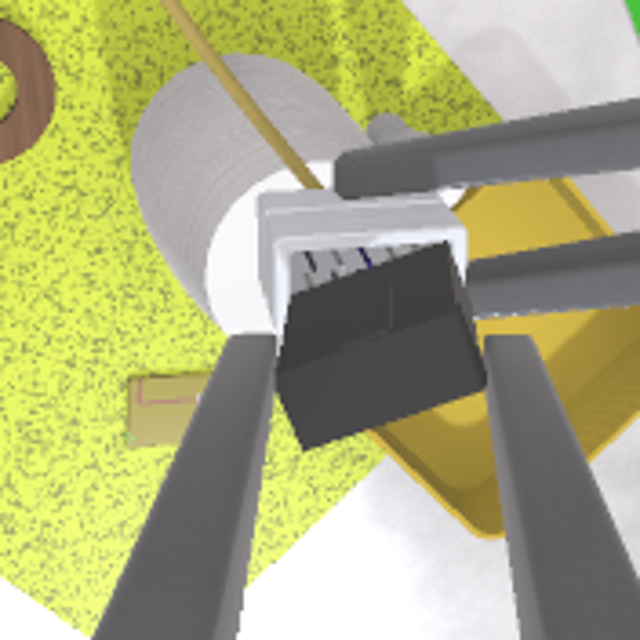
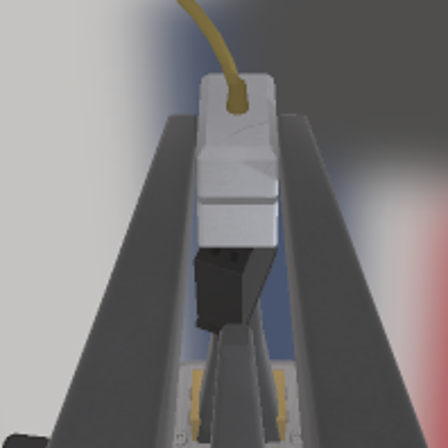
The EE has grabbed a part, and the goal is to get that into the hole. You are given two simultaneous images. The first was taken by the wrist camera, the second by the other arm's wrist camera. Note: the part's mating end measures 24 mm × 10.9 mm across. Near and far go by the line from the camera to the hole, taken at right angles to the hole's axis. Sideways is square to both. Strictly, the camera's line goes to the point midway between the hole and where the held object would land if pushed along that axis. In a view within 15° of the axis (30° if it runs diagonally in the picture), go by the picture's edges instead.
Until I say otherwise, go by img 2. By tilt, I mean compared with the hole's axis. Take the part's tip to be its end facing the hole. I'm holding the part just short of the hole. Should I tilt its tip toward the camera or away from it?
Away from the camera.

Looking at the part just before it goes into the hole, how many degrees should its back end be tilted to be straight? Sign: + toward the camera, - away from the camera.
+12°
